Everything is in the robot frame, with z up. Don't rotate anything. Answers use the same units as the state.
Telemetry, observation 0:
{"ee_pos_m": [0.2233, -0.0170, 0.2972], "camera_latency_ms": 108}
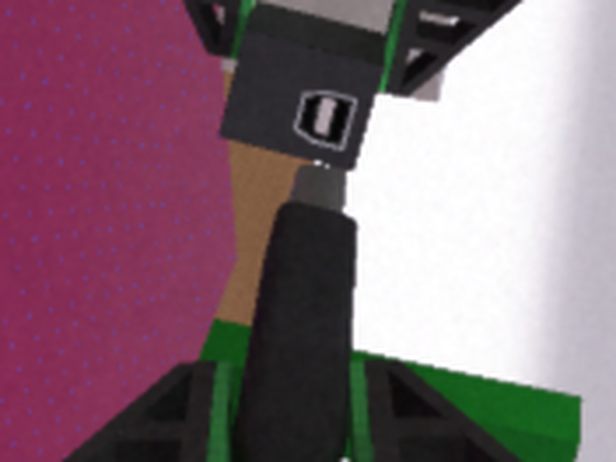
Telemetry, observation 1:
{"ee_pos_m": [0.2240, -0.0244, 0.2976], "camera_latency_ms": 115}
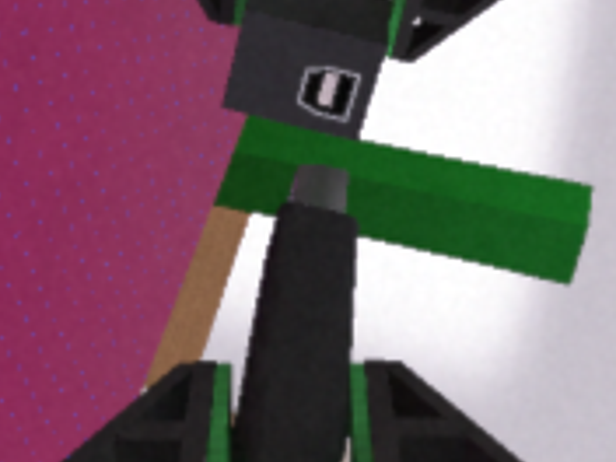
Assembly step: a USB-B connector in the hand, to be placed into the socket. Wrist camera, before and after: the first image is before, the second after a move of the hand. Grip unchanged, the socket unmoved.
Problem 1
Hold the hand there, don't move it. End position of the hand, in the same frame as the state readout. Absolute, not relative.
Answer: [0.2240, -0.0244, 0.2976]
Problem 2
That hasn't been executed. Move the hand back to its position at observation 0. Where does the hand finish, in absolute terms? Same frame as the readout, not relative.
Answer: [0.2233, -0.0170, 0.2972]
